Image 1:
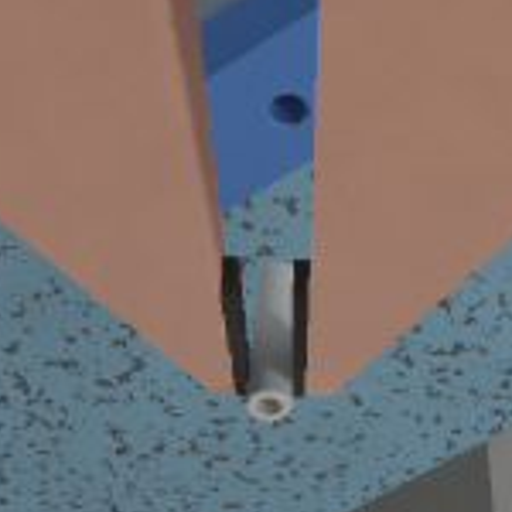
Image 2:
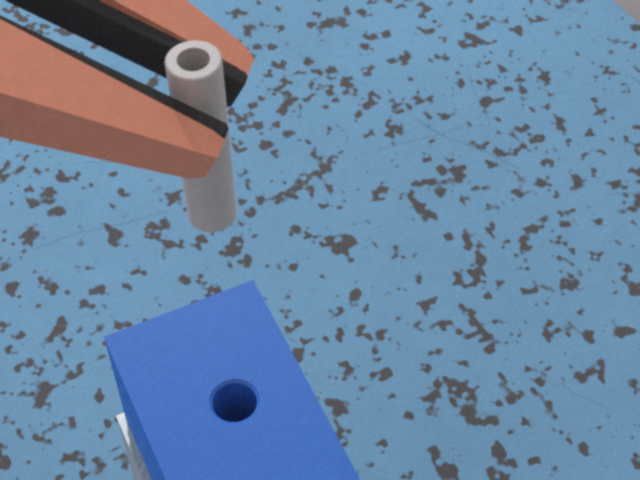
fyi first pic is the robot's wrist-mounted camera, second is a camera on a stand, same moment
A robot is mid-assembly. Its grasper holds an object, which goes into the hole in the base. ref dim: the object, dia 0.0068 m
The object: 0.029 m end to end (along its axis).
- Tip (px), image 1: (277, 277)
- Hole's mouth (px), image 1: (288, 111)
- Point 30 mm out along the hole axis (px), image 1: (282, 200)
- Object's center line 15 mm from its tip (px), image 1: (273, 340)
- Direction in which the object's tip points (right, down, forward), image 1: [0.05, -0.81, 0.59]
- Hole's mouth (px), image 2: (234, 400)
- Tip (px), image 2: (212, 212)
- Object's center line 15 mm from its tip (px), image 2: (203, 139)
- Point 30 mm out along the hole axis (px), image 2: (222, 300)
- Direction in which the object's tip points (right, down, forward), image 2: [0.01, 0.61, 0.79]
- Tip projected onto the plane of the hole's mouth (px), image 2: (235, 400)
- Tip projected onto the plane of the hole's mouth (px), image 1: (288, 111)

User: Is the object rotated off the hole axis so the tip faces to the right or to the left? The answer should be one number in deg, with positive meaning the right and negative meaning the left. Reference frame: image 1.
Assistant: 0

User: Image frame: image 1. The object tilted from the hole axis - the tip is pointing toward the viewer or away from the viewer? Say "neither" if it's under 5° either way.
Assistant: neither

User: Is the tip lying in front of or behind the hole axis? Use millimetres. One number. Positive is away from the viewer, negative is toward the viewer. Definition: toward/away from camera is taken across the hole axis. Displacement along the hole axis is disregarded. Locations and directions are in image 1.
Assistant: 0

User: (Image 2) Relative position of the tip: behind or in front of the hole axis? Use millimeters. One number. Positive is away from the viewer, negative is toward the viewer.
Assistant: 0
